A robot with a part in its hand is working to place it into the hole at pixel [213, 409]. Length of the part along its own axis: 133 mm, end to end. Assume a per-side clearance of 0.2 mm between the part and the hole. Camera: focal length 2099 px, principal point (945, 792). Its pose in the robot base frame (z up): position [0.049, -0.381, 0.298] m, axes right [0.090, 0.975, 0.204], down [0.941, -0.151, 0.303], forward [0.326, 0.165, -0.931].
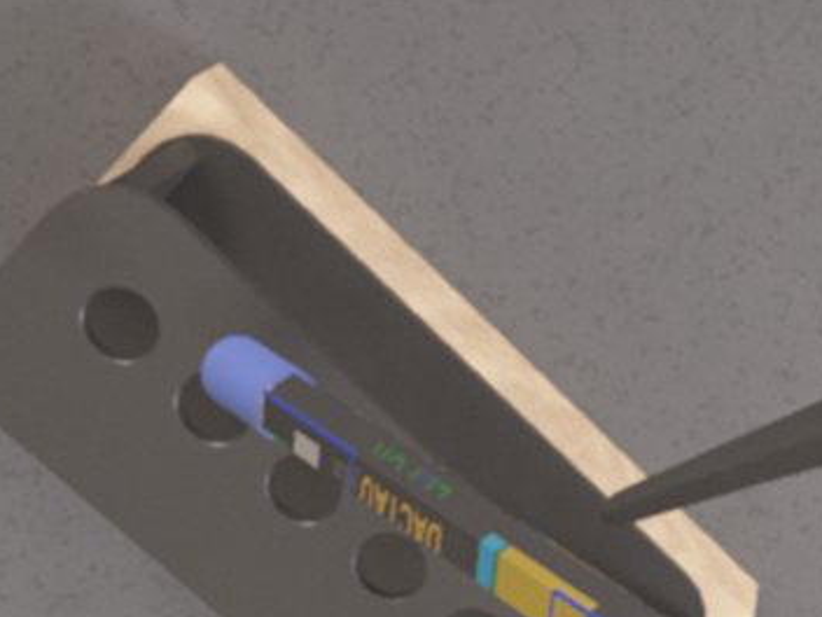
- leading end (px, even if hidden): (231, 367)
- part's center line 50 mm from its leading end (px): (480, 537)
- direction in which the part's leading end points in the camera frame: [-0.67, -0.44, 0.60]
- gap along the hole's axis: 9.4 mm
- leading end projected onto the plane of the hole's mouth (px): (252, 346)
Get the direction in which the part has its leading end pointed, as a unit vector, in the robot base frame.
[-0.28, -0.49, -0.83]
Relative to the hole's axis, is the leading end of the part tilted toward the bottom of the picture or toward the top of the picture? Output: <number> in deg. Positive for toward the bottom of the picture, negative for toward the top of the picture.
-8
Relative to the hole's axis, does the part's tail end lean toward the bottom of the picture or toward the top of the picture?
down
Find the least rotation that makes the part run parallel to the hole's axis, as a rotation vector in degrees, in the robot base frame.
[38, -11, -7]
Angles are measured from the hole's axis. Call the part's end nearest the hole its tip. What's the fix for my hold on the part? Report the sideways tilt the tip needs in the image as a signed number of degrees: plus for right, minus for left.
39°
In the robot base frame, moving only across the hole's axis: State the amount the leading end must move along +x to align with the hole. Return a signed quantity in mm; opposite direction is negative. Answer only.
6.6
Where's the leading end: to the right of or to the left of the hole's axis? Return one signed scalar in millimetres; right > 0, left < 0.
5.4
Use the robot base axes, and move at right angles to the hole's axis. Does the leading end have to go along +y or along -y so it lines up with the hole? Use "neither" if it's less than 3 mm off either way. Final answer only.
-y
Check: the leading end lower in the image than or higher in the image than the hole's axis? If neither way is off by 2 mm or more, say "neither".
higher
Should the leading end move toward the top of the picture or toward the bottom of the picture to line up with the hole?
down
